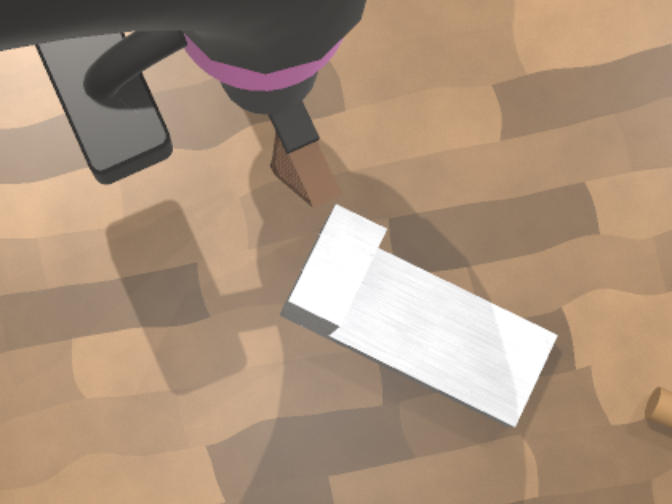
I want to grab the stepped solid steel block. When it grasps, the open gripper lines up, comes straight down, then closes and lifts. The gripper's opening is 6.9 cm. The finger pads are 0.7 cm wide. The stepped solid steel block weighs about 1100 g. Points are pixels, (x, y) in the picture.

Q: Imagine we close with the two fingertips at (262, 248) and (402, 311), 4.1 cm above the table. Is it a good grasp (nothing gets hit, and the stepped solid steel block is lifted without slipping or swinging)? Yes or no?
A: Yes
